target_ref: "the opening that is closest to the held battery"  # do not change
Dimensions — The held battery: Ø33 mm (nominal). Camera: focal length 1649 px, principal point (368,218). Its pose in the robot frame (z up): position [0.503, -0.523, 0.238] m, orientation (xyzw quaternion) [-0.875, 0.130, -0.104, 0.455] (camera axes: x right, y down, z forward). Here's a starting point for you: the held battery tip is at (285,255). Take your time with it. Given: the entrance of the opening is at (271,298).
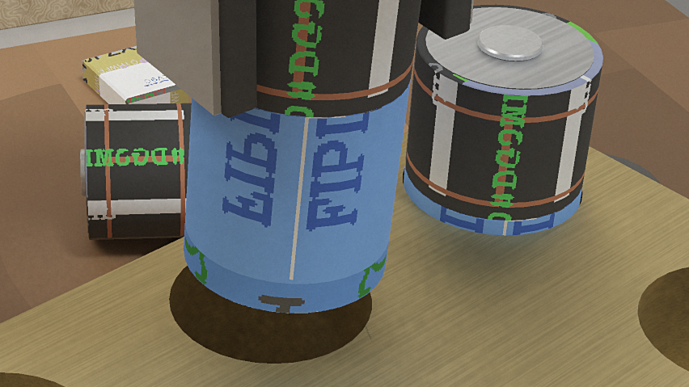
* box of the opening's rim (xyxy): [169, 240, 371, 363]
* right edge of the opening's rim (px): (372,302)
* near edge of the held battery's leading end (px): (283,314)
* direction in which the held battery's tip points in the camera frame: [-0.11, 0.84, 0.53]
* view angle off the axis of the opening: 52.7°
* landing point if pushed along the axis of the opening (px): (283,295)
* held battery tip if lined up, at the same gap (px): (272,258)
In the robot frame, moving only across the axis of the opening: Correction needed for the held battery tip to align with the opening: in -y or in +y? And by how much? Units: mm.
0.3 mm -y
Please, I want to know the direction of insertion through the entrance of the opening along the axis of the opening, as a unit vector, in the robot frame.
[0.00, 0.00, -1.00]
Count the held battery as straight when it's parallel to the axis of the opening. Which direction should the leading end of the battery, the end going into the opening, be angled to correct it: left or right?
right
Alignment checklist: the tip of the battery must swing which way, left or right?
right
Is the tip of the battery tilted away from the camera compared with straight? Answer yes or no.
no
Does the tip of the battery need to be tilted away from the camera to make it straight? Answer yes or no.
yes
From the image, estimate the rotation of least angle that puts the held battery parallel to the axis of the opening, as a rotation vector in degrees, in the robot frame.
[1, -3, 0]
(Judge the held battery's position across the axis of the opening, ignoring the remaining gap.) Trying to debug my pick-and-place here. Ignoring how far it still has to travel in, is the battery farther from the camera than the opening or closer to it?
Farther
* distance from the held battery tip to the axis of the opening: 2.2 mm
